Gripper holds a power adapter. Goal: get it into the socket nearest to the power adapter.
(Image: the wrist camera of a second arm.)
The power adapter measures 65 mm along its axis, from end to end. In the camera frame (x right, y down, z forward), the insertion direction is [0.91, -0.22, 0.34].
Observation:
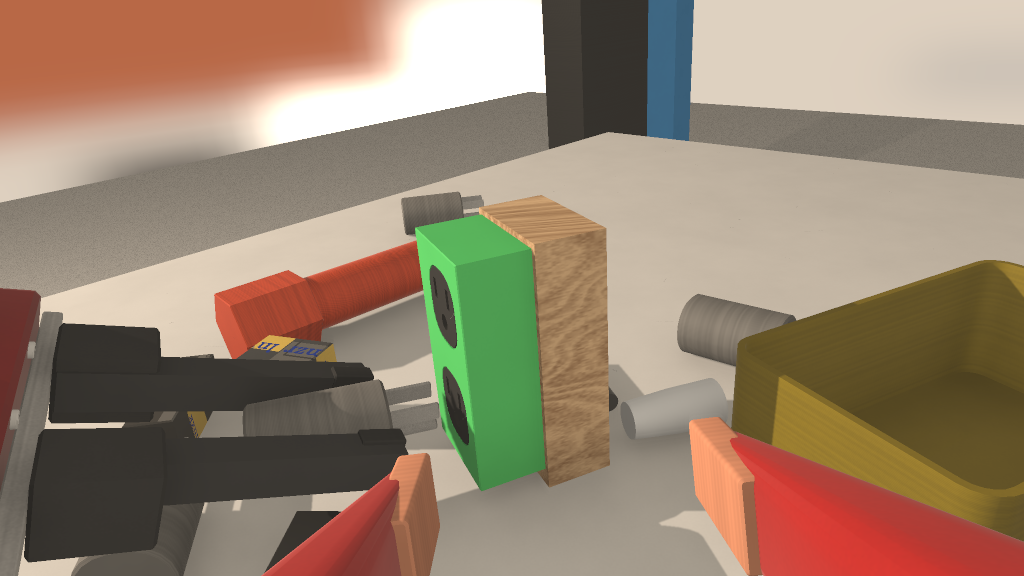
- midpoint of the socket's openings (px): (455, 405)
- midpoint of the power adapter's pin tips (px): (435, 410)
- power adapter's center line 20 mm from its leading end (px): (381, 421)
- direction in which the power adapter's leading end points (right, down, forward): [0.95, -0.15, 0.29]
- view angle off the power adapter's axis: 81.5 deg
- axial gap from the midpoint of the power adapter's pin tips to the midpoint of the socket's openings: 7.2 mm
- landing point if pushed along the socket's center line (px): (453, 404)
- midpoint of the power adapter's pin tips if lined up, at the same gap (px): (436, 411)
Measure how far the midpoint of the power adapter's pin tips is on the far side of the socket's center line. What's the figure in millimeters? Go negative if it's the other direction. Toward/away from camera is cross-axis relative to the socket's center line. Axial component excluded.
1.7
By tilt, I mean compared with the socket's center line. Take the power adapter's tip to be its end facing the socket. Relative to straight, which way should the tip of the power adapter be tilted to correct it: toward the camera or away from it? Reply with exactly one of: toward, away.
away
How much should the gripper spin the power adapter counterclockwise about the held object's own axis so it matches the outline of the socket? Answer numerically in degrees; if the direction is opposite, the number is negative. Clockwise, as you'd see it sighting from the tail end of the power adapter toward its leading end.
6.8
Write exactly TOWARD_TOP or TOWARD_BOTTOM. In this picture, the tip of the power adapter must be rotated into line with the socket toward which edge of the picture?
TOWARD_TOP
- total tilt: 5.5 deg
